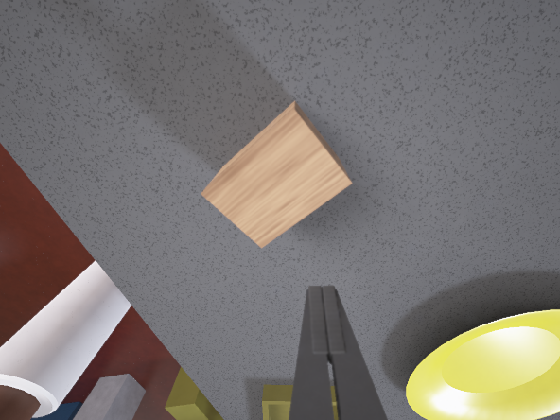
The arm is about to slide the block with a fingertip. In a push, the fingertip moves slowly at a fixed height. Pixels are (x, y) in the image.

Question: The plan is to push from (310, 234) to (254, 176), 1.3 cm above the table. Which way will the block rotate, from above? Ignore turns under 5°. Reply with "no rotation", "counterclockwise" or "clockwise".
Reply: clockwise
